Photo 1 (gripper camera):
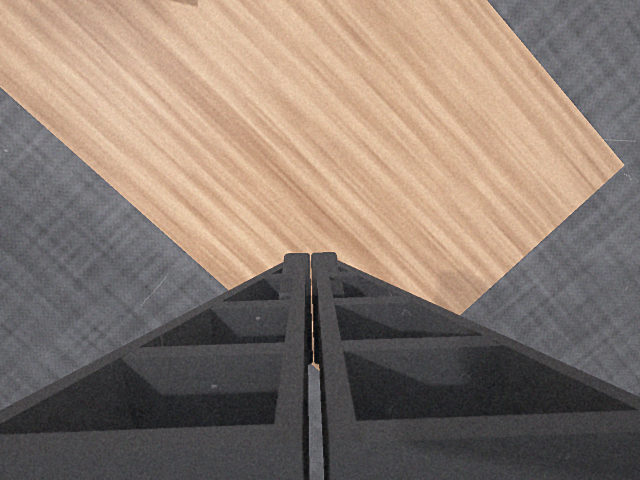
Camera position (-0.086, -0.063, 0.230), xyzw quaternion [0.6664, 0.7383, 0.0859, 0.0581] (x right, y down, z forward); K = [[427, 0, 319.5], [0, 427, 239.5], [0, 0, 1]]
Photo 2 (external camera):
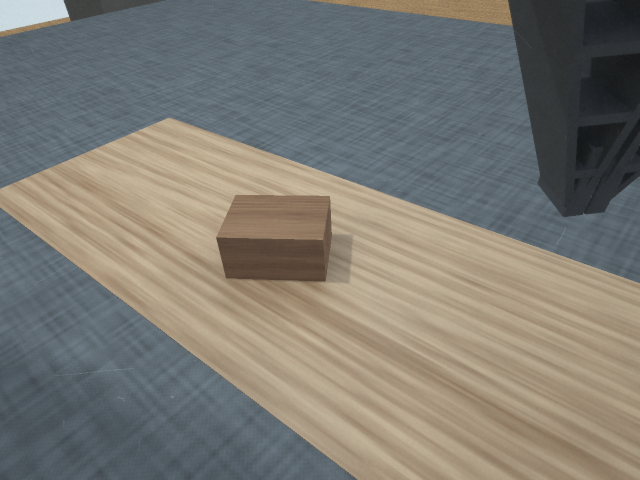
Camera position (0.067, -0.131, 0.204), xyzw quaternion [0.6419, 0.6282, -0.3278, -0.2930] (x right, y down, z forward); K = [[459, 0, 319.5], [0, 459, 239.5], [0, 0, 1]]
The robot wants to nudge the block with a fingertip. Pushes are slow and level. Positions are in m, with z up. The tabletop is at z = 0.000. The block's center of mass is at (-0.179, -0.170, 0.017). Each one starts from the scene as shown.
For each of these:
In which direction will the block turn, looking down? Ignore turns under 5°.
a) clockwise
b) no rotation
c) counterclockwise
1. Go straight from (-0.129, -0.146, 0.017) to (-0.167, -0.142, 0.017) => c
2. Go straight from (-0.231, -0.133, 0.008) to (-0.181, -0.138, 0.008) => a
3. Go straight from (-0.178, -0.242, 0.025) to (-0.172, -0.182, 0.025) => c
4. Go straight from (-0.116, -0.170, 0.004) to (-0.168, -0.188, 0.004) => a
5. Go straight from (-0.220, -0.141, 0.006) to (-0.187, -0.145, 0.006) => a
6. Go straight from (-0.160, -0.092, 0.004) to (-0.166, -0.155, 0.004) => a
